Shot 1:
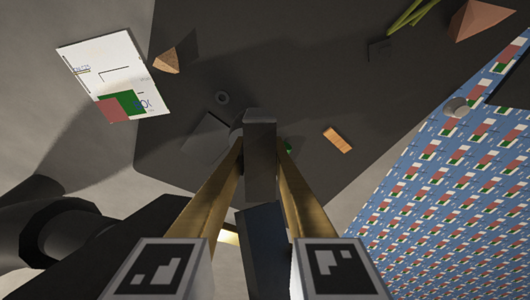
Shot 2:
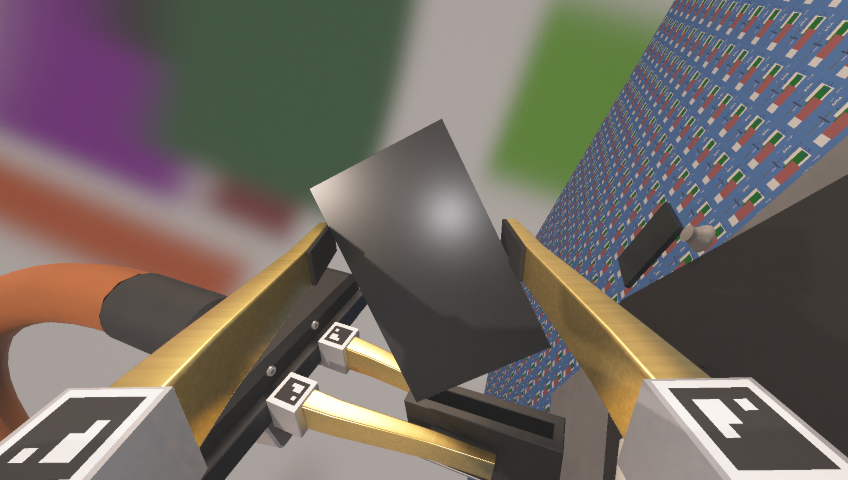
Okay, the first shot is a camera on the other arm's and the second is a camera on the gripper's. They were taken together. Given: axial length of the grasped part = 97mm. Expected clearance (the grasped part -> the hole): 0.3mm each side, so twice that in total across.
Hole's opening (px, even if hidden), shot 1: (259,176)
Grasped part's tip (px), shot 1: (260,204)
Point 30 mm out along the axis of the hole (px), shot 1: (259,216)
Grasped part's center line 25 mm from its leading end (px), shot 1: (268,242)
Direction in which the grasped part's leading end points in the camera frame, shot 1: [-0.21, -0.95, 0.21]
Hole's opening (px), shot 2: (480,408)
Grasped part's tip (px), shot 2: (481,371)
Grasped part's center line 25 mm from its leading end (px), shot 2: (454,317)
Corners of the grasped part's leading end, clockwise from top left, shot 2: (418,394), (546,340), (551,347), (416,402)
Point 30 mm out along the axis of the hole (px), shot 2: (478,357)
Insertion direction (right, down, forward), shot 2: [0.10, 0.89, 0.44]
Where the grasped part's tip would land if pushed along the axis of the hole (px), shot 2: (482,407)
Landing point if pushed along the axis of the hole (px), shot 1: (260,176)
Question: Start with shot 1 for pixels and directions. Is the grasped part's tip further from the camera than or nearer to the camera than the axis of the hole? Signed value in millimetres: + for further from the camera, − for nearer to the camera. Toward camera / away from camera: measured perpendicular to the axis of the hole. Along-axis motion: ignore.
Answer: +0.6
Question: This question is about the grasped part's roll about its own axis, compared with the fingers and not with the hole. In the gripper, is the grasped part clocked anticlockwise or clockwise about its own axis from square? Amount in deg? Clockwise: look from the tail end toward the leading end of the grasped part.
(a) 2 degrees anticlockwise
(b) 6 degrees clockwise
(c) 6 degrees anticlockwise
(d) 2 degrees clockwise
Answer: b
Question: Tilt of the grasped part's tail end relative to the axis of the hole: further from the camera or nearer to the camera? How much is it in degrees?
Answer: 28 degrees nearer
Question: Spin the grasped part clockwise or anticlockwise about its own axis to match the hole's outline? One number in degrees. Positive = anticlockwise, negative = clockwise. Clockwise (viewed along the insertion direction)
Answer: -24
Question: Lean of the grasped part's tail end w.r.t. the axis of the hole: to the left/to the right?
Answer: Right
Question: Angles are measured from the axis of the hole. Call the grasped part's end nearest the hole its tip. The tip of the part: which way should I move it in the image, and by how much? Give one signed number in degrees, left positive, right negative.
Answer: -11°
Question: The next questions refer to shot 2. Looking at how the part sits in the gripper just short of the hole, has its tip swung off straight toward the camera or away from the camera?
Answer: Its tip has swung 20° toward the camera.
